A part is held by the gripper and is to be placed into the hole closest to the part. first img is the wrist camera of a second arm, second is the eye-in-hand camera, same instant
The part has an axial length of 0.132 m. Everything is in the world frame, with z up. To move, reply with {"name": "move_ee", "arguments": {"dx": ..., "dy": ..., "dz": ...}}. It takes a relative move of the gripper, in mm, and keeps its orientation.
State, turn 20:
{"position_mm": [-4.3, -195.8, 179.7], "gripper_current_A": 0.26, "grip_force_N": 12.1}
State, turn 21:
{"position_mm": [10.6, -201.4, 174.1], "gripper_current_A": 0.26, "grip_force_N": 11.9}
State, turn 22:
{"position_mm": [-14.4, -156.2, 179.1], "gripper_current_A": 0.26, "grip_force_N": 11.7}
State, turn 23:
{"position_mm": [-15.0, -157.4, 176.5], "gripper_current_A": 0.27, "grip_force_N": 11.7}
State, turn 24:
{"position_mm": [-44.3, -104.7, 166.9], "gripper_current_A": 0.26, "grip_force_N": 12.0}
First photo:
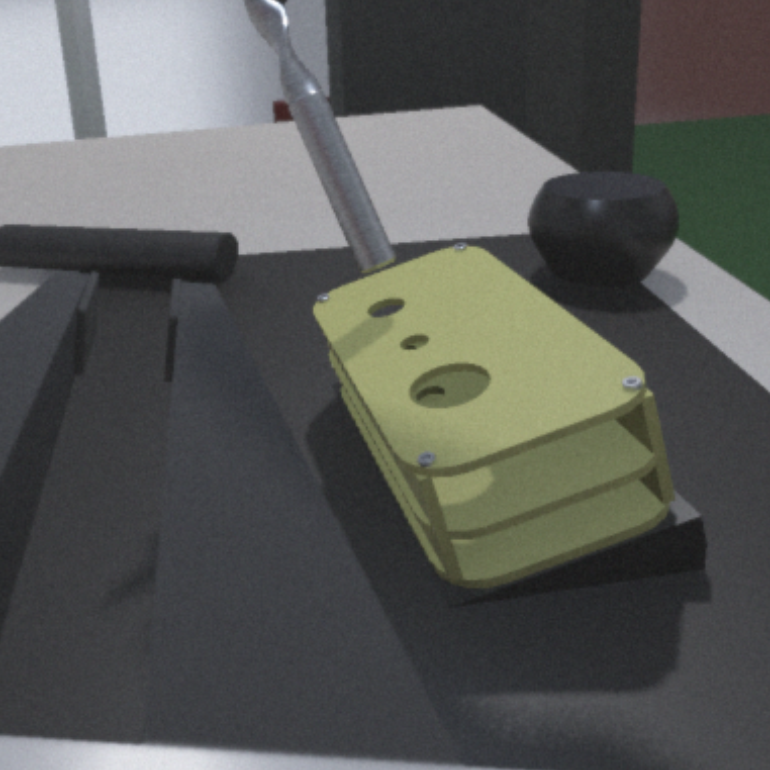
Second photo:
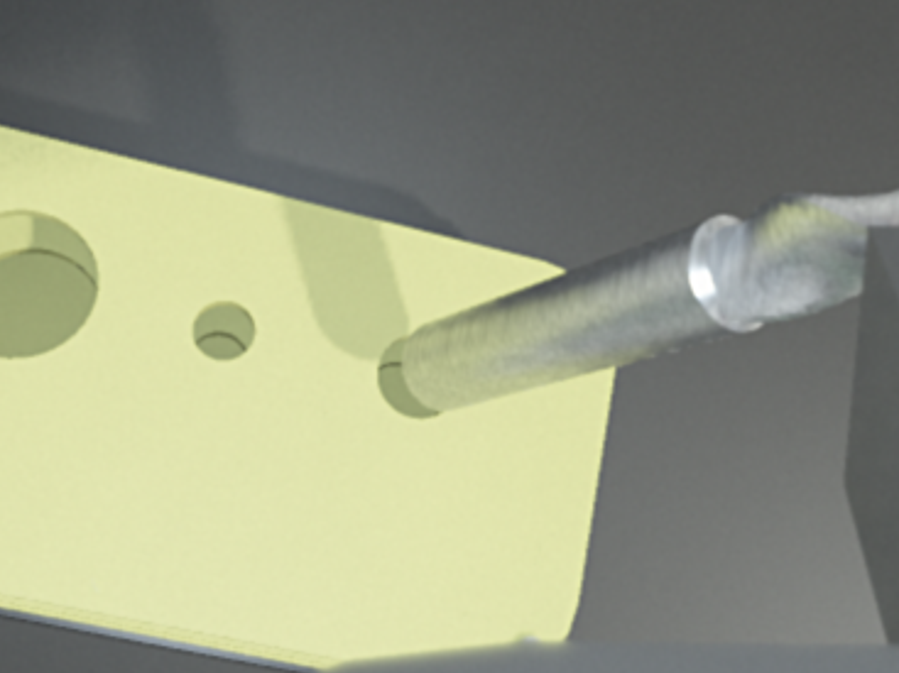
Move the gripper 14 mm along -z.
{"name": "move_ee", "arguments": {"dx": 0.0, "dy": 0.0, "dz": -14.0}}

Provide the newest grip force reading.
12.0 N
